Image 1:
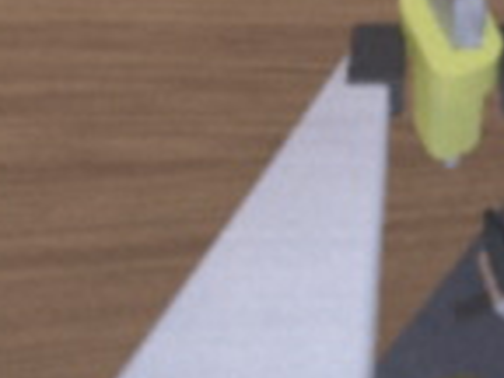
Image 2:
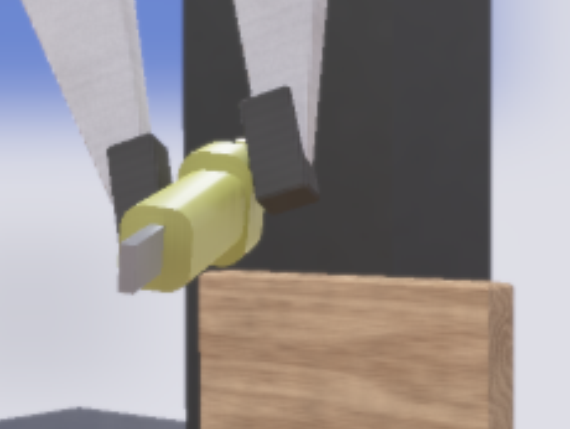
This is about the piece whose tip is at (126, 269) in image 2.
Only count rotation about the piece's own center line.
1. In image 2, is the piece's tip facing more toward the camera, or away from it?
Toward
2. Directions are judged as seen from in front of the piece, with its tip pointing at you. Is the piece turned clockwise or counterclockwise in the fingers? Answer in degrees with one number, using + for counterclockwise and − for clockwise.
-24
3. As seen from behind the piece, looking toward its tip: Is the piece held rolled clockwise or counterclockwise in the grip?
Counterclockwise
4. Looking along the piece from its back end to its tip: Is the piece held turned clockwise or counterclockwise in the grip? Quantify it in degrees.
Counterclockwise, 24 deg
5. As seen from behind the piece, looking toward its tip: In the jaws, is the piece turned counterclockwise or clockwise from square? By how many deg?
Counterclockwise, 24 deg
